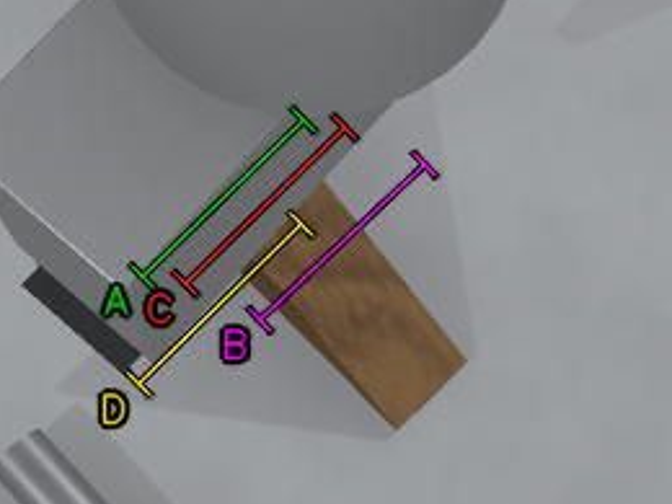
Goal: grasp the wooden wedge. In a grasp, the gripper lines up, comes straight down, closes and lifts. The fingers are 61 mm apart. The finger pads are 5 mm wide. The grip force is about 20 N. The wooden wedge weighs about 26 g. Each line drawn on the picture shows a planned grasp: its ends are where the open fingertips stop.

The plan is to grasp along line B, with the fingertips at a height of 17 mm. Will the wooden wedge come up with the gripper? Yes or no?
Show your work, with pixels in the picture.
Open fingertips: (259, 319) and (424, 164)
Way in: clear.
The fingers overlap it by 12 mm from their tips.
Width at the pads: 26 mm
Once gripped, the pads press on it head-on.
Weight: about 26 g
Center of mass: (315, 266), 1 mm horizontally from the middle of where it's gripped
The pads can hold that.
Answer: Yes
